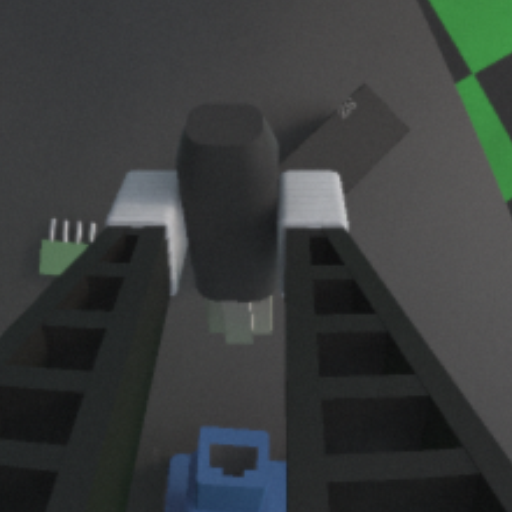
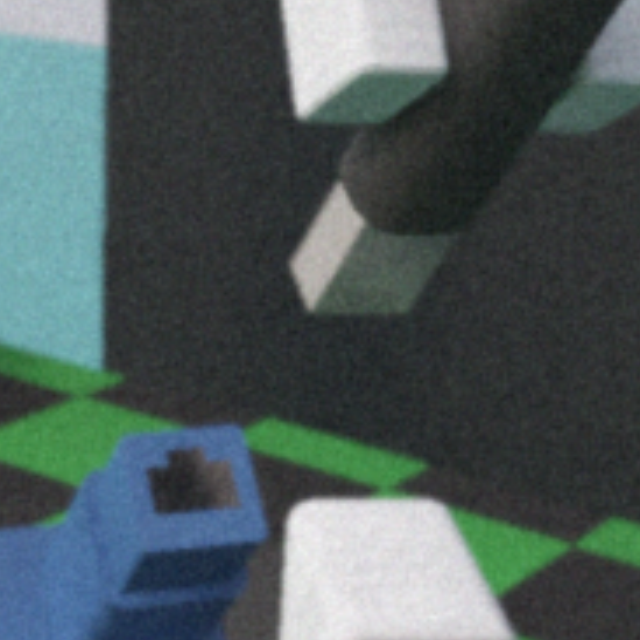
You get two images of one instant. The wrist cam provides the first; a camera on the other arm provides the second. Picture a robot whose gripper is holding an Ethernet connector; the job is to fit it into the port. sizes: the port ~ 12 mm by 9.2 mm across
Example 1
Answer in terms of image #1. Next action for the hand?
Swing the Ethernet connector's tail end 7° to the right and 11° away from the viewer, pivoting on its leading end. Move the Ethernet connector 3.6 mm to the right. Then guide it straight in.
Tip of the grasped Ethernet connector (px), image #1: (240, 319)
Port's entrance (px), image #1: (233, 456)
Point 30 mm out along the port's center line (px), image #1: (246, 391)
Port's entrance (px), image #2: (193, 487)
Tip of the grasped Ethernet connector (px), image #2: (347, 290)
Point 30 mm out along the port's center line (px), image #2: (254, 387)
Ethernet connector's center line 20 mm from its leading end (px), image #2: (426, 163)
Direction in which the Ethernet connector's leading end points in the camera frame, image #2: [-0.25, 0.61, 0.75]
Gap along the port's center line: 53.9 mm
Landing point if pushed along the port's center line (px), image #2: (219, 486)
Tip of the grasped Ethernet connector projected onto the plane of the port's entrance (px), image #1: (218, 454)
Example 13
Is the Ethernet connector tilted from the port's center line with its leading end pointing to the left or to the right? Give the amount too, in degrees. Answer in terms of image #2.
6° left
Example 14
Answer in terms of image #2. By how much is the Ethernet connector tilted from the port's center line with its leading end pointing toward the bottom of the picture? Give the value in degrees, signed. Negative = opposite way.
11
